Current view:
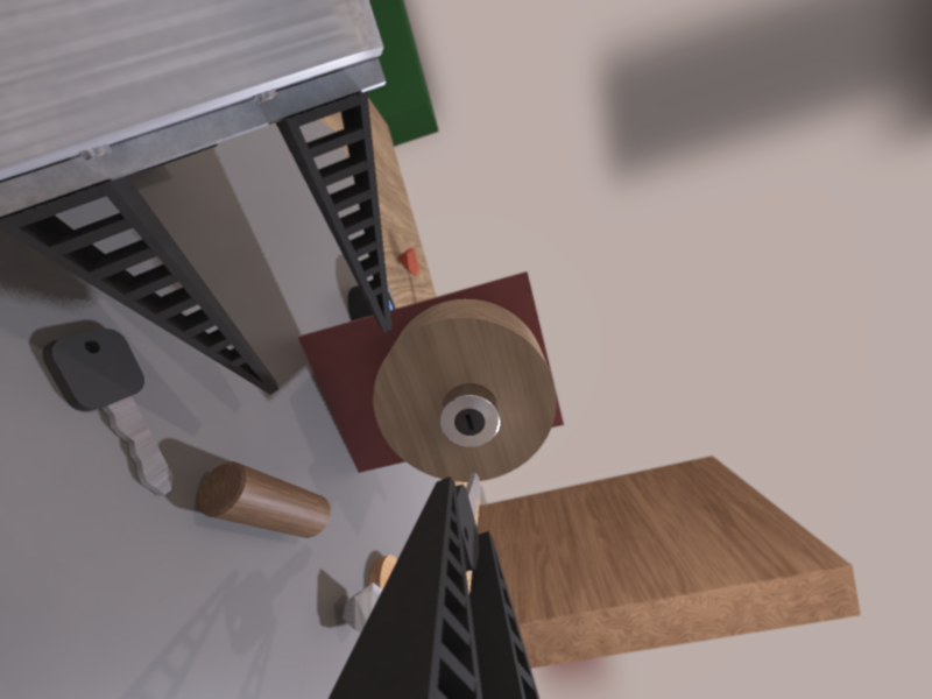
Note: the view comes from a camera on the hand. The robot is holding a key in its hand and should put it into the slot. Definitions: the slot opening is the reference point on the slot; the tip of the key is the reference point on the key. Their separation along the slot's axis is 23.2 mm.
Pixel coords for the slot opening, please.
(469, 422)
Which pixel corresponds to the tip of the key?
(477, 480)
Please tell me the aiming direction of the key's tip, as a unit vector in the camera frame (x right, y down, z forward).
[0.12, 0.01, 0.99]
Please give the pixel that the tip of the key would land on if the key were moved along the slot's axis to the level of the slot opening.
(477, 447)
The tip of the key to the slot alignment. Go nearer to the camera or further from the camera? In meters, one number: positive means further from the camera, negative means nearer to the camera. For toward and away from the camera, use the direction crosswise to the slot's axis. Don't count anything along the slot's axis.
-0.0131
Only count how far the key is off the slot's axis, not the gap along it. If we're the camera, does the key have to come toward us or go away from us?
toward us
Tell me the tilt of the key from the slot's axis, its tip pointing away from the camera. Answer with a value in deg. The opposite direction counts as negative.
19.5
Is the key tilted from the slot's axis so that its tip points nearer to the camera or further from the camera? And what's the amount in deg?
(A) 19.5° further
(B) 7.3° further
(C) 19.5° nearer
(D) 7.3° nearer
A
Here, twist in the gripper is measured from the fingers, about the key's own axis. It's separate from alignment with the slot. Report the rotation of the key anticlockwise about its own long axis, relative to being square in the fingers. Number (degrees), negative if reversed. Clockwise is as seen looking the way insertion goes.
-11.1
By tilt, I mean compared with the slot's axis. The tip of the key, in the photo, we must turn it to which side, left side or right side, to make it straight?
left
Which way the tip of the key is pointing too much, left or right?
It points too much to the right.
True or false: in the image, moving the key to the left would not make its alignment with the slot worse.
True
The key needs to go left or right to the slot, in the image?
Left
